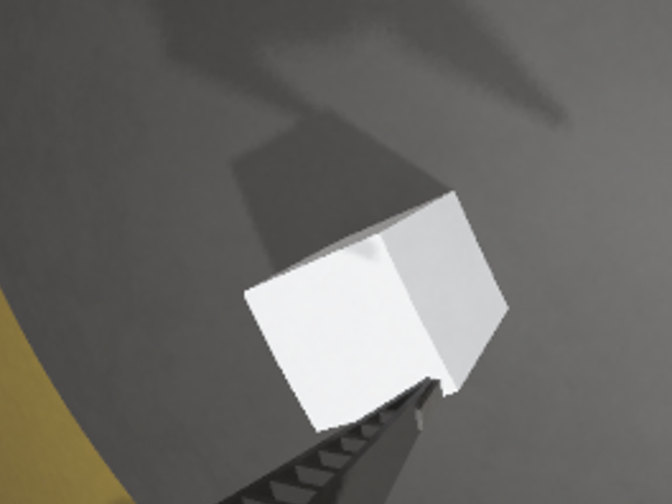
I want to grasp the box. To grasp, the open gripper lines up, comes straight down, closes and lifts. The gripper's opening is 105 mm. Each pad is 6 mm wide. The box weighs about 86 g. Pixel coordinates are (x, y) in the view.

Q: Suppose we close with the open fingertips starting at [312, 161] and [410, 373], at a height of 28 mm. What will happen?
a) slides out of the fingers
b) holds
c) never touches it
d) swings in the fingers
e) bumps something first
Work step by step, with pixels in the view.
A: Way in: clear.
The fingers overlap it by 56 mm from their tips.
Width at the pads: 60 mm
Once gripped, the pads press on it about 5° from head-on.
Weight: about 86 g
Center of mass: [386, 303], 14 mm horizontally from the middle of where it's gripped
The pads can hold that.
Answer: b
